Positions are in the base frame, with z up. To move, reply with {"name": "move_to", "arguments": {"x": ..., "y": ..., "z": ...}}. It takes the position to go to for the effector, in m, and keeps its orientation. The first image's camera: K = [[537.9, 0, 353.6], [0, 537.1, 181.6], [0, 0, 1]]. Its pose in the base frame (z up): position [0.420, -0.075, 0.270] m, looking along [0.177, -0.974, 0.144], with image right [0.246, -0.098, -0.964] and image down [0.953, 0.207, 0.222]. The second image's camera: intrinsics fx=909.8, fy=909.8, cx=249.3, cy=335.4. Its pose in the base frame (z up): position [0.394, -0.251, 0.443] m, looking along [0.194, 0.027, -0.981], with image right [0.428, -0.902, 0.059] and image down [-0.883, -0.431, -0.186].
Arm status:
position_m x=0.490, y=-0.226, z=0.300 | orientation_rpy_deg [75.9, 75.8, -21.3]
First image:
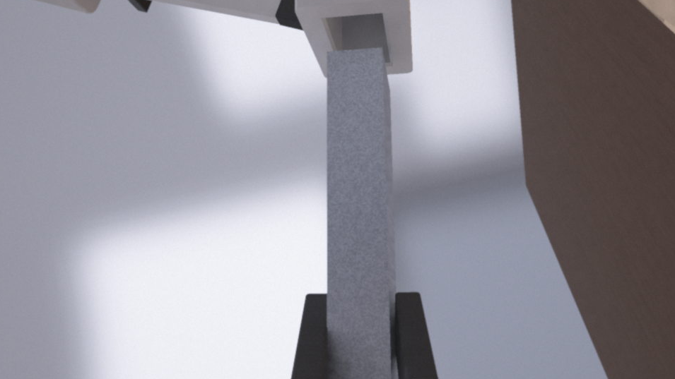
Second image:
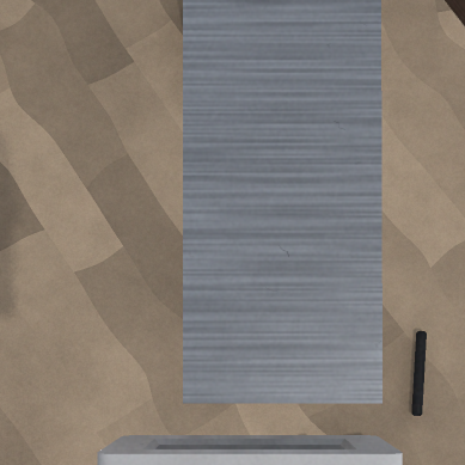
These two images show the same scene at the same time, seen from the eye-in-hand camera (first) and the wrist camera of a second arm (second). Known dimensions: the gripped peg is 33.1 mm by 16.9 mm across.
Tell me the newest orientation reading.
[75.9, 75.8, -21.3]
